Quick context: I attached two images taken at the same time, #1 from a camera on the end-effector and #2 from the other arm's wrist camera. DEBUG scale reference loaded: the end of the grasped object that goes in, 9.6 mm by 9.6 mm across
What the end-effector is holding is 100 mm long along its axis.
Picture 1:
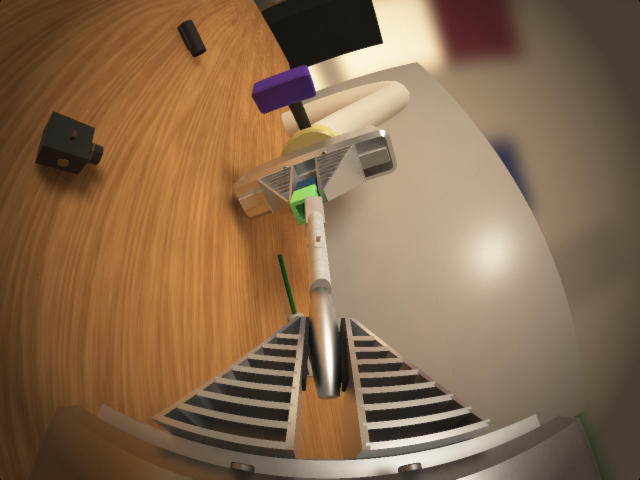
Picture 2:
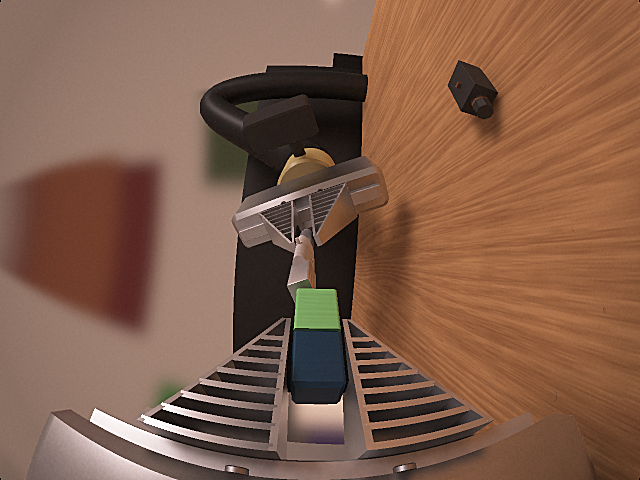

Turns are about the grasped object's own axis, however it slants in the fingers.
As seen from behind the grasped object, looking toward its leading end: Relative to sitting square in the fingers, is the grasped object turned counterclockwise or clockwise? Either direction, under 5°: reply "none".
none
